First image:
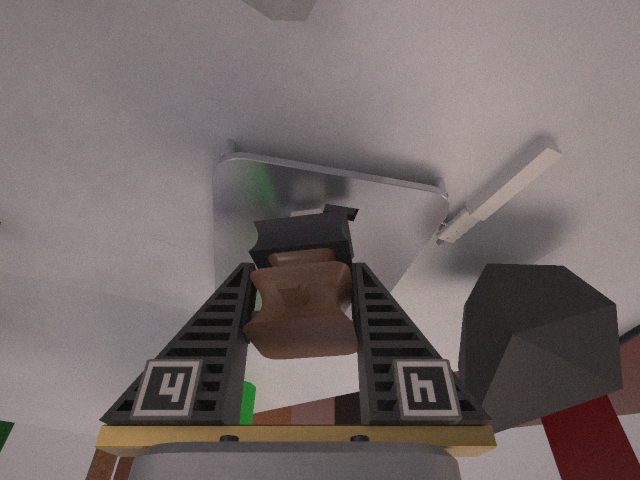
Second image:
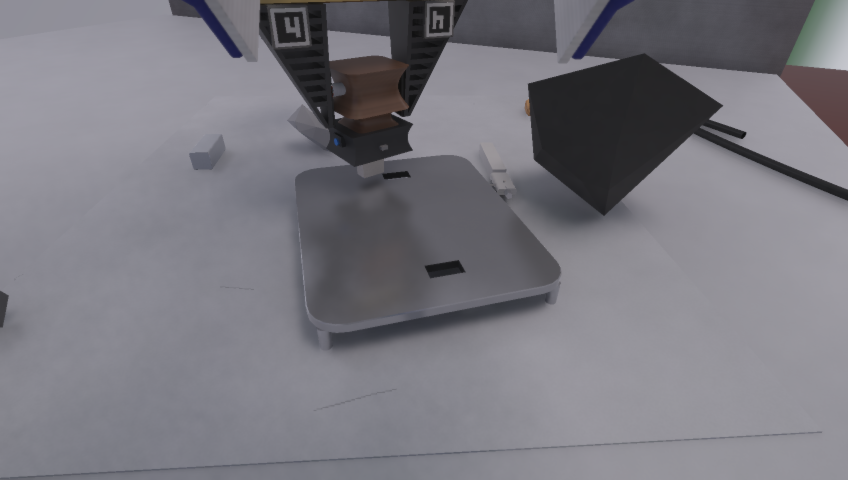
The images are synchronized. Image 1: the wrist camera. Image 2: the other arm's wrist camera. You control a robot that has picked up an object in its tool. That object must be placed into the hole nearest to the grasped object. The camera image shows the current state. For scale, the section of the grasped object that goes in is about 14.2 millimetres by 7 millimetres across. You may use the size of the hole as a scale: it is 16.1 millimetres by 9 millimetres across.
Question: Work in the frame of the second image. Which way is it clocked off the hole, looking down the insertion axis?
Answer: Counterclockwise

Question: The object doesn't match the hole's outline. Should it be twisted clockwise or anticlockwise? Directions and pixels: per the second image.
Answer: clockwise

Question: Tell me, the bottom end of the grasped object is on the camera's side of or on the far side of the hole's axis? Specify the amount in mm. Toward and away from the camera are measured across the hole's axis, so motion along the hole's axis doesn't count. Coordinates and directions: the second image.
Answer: Camera's side, 3.9 mm

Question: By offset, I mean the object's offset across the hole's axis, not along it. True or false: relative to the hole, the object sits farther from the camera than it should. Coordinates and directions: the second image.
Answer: False

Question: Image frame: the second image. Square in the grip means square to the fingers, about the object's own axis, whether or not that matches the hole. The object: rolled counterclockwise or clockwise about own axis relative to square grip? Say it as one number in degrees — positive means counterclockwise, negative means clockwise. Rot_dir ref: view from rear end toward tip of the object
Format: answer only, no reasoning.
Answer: +10

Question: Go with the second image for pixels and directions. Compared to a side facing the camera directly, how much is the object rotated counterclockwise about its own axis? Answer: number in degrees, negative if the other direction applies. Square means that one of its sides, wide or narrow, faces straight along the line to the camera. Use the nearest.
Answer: +31
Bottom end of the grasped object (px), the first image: (307,215)
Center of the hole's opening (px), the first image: (340,212)
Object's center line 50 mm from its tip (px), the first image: (304,311)
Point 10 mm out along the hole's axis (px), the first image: (340,228)
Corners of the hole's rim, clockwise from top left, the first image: (325,203), (359,209), (353,221), (321,216)
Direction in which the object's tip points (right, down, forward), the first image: [0.00, -0.77, 0.63]
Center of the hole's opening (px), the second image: (396,175)
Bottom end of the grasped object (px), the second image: (370,173)
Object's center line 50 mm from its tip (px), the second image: (366,86)
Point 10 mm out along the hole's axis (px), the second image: (396,160)
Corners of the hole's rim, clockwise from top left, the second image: (381,173), (407,170), (411,177), (384,180)
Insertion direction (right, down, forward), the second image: [-0.02, 0.83, 0.56]
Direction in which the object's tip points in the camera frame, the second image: [-0.02, 0.83, 0.55]
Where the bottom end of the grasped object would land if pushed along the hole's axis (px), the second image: (371,179)
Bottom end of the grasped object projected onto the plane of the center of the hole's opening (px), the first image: (307,209)

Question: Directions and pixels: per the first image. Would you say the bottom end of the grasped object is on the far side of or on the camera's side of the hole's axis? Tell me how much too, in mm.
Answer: Camera's side, 2.4 mm

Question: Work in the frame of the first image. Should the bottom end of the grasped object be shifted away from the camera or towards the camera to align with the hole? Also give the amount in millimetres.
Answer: Away, 2.4 mm
